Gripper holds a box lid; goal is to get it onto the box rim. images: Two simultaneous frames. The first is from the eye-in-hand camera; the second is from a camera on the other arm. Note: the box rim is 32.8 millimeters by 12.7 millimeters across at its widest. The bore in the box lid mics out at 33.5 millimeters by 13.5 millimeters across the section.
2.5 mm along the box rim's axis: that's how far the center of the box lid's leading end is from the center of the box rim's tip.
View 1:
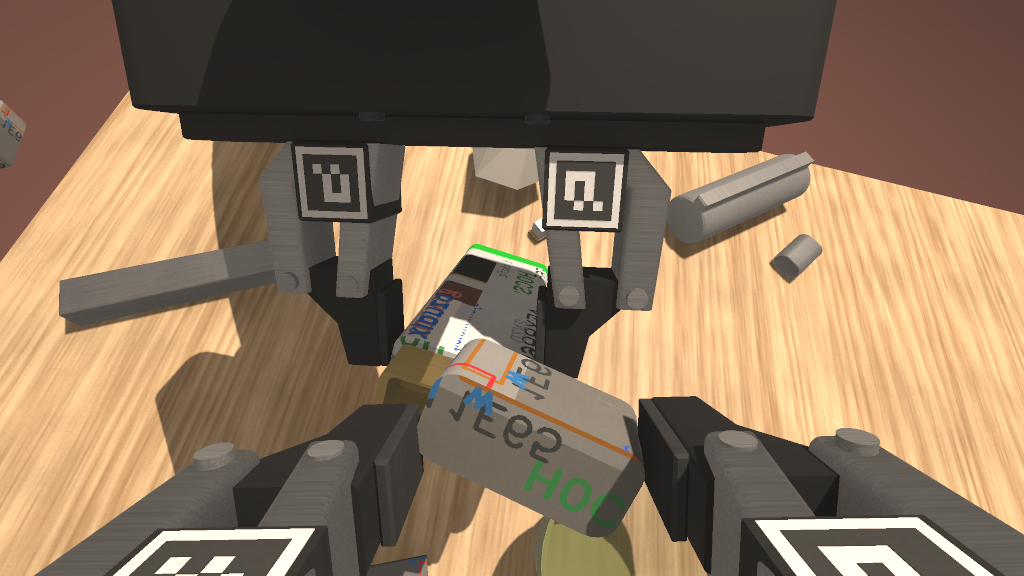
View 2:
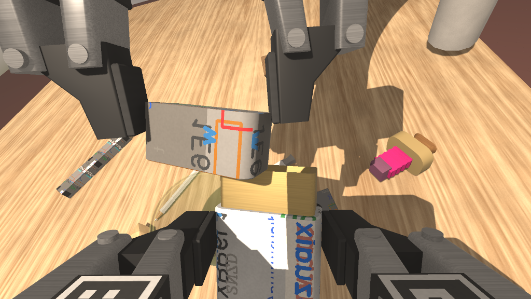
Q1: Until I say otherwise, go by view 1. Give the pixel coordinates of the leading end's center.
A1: (538, 405)
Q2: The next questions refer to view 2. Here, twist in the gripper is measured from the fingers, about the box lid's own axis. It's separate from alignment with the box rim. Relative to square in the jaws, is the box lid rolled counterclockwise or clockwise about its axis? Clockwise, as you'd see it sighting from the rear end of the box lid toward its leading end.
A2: clockwise
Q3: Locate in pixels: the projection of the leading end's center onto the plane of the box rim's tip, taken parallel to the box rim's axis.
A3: (207, 170)
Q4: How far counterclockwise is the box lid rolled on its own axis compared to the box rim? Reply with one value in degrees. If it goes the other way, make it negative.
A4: -4.5
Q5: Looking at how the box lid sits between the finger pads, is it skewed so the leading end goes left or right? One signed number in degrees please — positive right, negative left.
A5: -9.6
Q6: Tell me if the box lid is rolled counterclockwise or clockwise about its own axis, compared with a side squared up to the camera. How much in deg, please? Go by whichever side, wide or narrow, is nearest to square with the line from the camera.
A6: clockwise, 33.8 deg
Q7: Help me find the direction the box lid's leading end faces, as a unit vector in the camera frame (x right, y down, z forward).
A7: [-0.09, 0.98, 0.19]
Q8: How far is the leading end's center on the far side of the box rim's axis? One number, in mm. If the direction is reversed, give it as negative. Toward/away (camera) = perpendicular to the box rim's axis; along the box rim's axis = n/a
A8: -3.6
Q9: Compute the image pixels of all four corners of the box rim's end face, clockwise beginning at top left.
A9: (218, 168), (233, 162), (317, 167), (315, 174)
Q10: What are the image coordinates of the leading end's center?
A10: (207, 163)
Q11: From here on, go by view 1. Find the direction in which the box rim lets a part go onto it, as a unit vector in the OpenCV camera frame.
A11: [0.10, -0.33, 0.94]
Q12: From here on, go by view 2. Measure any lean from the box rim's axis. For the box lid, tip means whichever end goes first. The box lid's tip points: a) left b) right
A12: a
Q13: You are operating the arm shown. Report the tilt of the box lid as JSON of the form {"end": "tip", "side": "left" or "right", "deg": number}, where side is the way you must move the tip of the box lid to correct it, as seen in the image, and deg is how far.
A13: {"end": "tip", "side": "right", "deg": 4.2}
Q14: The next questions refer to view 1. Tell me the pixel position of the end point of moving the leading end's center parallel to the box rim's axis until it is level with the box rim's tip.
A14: (539, 399)
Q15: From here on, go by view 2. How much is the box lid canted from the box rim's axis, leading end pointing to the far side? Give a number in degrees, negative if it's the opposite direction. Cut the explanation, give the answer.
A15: +5.9
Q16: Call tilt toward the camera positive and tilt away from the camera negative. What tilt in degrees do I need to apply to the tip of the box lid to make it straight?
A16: +5.9°
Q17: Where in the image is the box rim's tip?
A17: (269, 167)
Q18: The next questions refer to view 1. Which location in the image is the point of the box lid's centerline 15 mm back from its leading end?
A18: (527, 447)
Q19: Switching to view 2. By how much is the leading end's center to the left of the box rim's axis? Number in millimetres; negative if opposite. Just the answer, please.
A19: +20.7
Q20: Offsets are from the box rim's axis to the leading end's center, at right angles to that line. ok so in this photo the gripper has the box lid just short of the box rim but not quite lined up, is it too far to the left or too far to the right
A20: too far to the left
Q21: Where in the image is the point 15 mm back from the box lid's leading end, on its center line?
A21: (209, 116)
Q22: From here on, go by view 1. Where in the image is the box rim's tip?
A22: (446, 416)
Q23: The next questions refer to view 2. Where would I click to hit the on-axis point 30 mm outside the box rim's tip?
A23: (269, 80)
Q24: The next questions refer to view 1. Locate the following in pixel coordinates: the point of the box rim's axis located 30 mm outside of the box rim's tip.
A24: (401, 528)
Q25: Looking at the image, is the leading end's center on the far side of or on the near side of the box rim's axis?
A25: near side
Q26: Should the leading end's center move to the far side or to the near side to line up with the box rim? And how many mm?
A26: far side, 10.2 mm
